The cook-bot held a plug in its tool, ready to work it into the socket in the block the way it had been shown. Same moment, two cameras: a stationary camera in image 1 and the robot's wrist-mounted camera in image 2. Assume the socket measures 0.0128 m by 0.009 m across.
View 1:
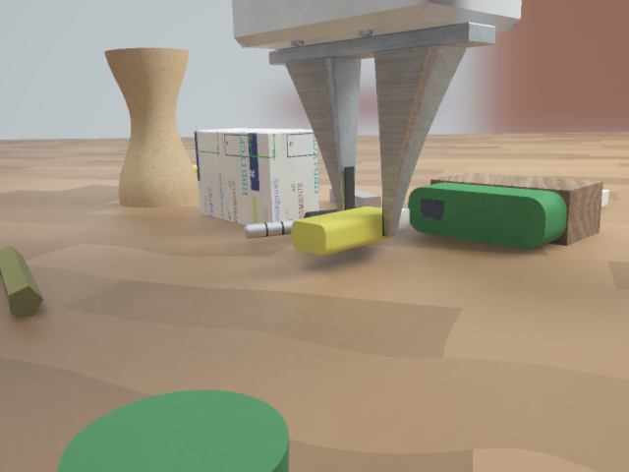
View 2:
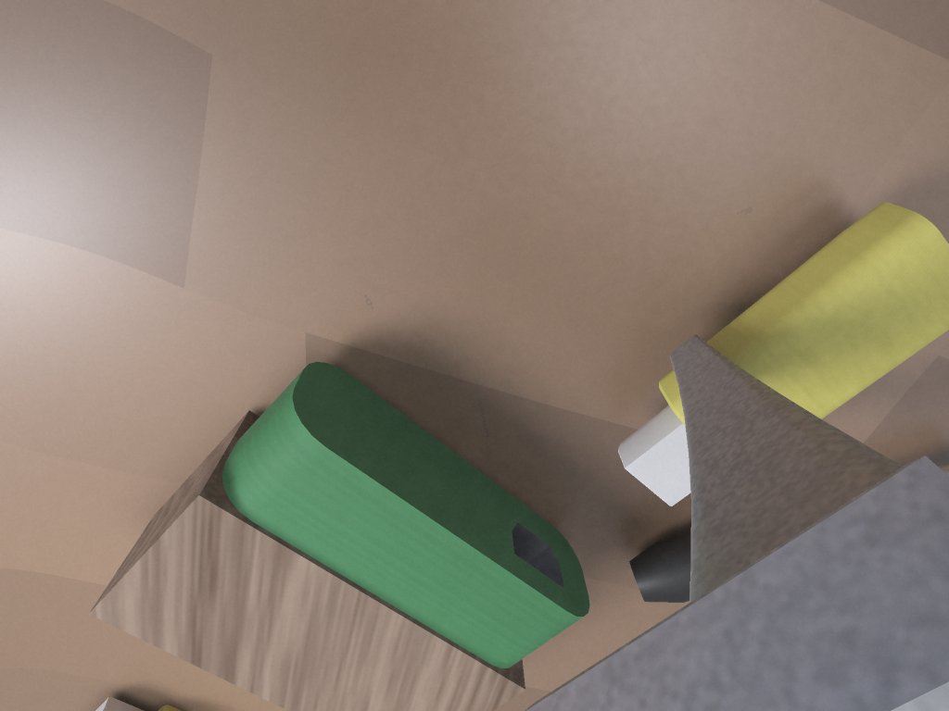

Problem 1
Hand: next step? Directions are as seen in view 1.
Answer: It's lined up and straight, so guide it straight in.
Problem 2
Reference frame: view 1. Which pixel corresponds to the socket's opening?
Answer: (432, 209)
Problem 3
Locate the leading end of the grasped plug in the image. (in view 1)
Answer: (398, 217)
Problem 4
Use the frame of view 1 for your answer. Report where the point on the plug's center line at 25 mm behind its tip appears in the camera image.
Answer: (359, 226)
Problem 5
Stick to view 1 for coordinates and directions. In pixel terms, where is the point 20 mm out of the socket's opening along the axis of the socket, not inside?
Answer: (404, 215)
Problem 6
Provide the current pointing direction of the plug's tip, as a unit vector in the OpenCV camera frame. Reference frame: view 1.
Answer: [0.72, -0.16, 0.67]
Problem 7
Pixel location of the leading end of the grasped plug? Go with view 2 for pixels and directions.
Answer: (641, 472)
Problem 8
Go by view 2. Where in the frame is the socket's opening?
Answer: (536, 552)
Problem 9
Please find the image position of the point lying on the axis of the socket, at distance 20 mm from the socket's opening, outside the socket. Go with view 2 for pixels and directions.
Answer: (620, 488)
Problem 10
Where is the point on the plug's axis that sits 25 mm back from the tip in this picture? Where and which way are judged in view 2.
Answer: (765, 378)
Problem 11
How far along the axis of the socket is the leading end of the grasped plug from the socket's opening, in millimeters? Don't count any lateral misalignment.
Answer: 24.6 mm
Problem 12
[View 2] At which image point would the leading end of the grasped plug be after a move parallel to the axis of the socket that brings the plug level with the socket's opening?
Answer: (536, 551)
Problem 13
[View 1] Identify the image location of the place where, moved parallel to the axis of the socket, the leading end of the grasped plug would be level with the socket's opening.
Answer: (432, 209)
